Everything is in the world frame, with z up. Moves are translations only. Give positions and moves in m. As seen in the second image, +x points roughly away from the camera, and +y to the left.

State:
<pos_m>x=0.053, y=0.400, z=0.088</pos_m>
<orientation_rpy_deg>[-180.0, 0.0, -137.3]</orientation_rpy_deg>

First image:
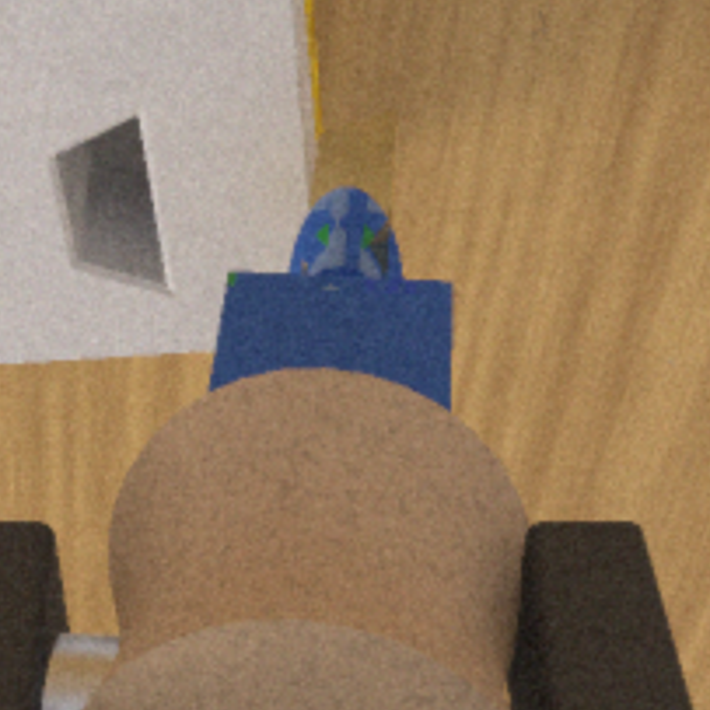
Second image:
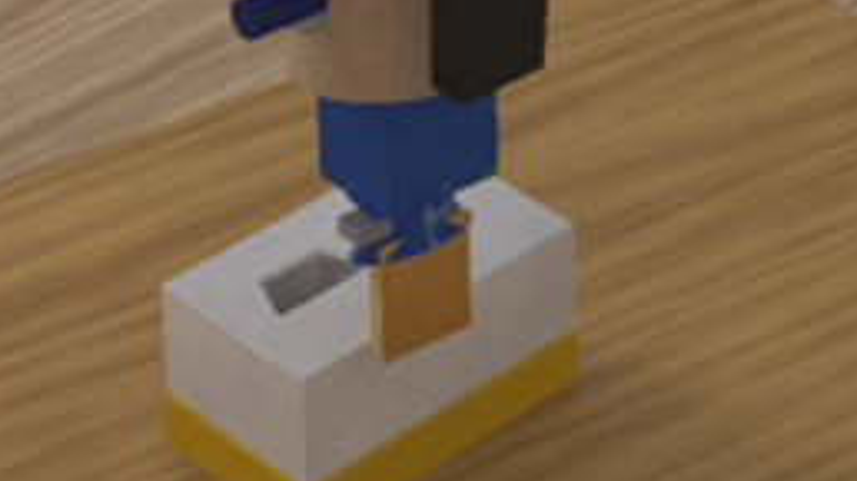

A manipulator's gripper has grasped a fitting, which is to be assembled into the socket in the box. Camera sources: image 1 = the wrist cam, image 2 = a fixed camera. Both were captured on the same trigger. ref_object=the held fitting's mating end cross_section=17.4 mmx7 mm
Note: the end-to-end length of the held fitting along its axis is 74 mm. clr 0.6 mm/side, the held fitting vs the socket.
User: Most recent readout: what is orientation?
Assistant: [-180.0, 0.0, -137.3]
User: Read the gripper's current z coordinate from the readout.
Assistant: 0.088 m
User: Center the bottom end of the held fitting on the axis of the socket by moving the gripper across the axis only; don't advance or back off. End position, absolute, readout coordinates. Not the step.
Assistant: x=0.068, y=0.418, z=0.088
